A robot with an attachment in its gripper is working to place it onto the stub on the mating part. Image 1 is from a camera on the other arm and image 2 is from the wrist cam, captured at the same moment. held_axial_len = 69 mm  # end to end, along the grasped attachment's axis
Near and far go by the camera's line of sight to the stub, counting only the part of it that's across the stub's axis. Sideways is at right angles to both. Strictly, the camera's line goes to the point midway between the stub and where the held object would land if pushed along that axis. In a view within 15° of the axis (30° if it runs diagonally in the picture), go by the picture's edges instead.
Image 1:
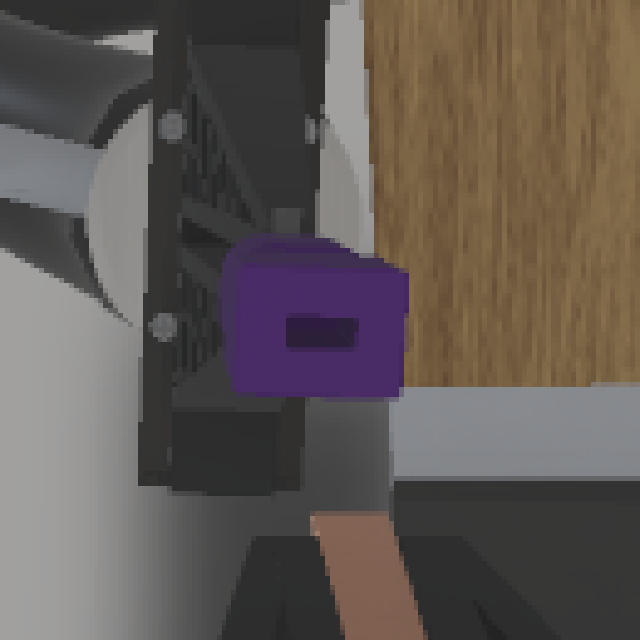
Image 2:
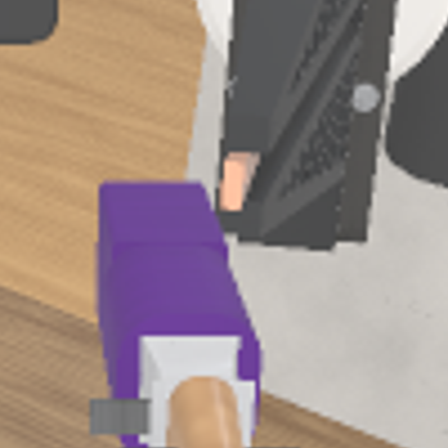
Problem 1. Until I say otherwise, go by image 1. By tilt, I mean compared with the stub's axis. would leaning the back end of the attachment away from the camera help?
no

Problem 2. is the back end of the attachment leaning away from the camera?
yes

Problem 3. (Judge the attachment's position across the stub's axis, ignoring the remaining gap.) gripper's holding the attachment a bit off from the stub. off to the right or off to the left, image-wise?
to the right

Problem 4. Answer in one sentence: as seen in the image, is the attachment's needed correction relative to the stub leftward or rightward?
Its needed correction is leftward.

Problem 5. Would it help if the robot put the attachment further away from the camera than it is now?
Yes

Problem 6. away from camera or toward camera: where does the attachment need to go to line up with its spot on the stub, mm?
away from camera, 5.7 mm

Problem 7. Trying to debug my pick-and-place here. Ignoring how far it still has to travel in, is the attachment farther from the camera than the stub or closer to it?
Closer
